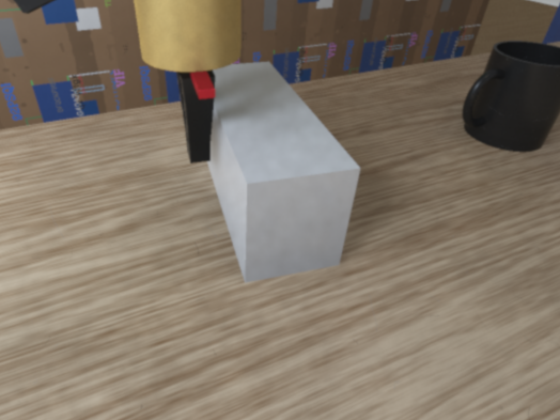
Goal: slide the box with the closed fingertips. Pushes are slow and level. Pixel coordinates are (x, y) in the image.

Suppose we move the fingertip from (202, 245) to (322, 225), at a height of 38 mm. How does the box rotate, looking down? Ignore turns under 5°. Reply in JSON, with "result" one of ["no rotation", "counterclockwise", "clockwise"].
{"result": "counterclockwise"}

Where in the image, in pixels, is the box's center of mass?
(259, 153)

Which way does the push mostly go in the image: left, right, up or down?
right
